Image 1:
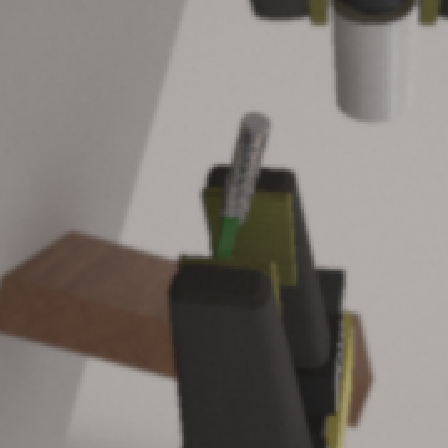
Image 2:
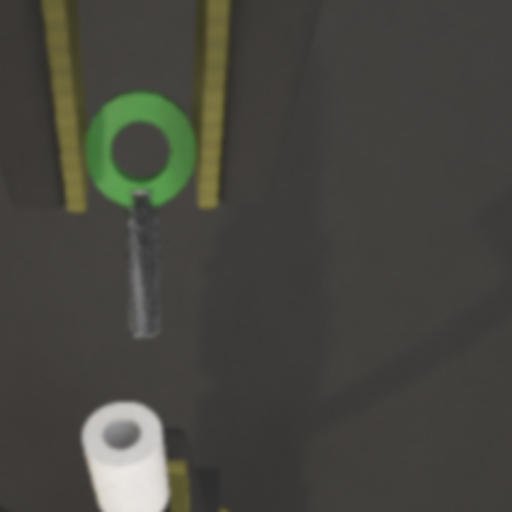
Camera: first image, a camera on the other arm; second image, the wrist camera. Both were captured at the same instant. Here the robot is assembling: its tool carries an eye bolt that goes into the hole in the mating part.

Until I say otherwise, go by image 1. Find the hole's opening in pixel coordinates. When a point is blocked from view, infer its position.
(373, 97)

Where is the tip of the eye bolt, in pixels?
(256, 121)

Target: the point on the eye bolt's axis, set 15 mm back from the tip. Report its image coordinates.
(236, 198)

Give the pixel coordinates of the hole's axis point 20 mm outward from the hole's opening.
(373, 199)

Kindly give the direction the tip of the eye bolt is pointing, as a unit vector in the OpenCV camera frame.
[0.31, -0.64, -0.71]

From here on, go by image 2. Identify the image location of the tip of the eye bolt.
(145, 331)

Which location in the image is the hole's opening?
(121, 433)

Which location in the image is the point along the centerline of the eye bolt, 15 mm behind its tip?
(142, 221)

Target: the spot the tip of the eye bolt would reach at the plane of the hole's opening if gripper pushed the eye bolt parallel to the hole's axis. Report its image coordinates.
(146, 342)

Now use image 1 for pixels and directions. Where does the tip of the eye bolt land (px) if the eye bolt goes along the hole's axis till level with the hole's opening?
(254, 109)

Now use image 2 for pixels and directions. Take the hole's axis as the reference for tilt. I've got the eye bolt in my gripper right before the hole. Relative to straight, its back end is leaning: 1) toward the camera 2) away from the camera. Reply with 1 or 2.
2

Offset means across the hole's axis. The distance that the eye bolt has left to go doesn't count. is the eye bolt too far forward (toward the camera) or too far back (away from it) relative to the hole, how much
too far back, 14.5 mm

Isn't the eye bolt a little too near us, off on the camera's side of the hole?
No

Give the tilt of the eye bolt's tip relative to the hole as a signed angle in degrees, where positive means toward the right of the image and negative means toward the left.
-5.5°

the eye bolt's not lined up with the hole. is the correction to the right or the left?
to the left

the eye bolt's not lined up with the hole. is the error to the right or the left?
to the right

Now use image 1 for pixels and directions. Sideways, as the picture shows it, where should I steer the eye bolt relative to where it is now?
Further right

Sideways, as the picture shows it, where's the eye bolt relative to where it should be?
Too far left
